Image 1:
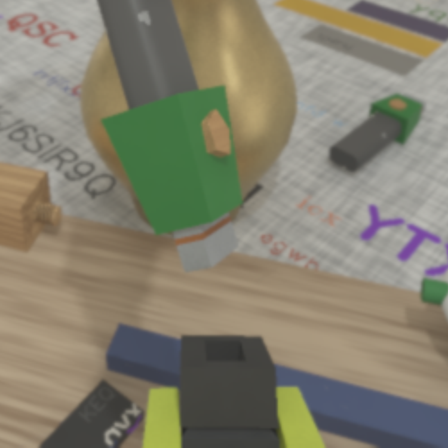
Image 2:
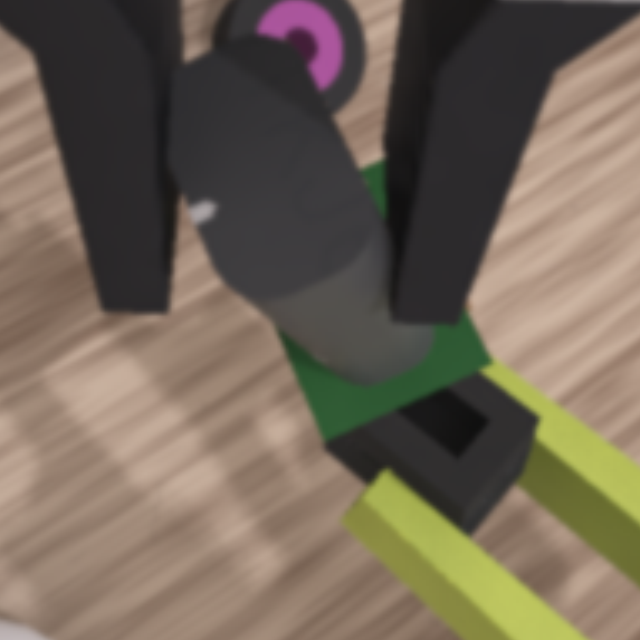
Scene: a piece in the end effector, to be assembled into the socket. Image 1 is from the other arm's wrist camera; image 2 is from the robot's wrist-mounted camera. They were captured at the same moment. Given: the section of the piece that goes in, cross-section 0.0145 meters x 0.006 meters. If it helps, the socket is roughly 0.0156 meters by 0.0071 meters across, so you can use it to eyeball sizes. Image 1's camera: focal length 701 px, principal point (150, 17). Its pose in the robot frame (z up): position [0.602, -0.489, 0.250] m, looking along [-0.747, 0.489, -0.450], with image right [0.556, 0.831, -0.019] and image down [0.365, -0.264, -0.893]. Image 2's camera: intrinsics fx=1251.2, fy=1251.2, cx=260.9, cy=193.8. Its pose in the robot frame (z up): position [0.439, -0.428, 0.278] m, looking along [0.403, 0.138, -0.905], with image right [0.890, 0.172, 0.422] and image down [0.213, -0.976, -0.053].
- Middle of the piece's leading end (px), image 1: (212, 259)
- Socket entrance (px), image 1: (224, 350)
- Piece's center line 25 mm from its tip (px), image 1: (176, 138)
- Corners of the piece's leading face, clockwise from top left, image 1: (186, 272), (214, 252), (237, 247), (211, 267)
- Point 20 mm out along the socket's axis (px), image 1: (221, 240)
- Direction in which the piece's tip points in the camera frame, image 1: [0.29, 0.94, -0.16]
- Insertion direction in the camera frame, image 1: [0.01, 0.98, -0.22]
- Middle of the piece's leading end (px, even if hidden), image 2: (395, 344)
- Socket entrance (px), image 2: (428, 403)
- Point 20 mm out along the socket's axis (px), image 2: (434, 344)
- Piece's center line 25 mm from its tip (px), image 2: (369, 308)
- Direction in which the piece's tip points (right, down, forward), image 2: [0.21, 0.26, 0.94]
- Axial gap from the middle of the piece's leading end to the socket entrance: 15.9 mm
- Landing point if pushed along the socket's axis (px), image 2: (394, 391)
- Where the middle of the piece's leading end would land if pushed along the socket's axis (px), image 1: (215, 344)
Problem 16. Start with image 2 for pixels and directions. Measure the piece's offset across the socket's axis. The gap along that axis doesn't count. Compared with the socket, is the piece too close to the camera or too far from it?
Too far
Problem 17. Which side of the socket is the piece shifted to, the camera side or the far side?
The far side, 1.4 mm.
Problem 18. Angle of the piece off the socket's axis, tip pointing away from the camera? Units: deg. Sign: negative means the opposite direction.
+15.3
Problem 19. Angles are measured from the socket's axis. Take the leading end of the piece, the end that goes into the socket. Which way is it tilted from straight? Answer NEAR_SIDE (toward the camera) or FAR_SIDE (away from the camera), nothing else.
FAR_SIDE
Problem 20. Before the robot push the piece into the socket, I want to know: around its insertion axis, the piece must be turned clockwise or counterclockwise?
Counterclockwise
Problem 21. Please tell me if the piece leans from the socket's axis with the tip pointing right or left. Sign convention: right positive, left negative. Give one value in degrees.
+6.2
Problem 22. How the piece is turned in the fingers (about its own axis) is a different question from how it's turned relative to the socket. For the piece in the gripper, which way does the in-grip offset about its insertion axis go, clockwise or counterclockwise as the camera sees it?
counterclockwise
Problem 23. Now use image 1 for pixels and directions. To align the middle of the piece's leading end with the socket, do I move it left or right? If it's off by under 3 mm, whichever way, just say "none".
none
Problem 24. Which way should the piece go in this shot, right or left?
It should go right.
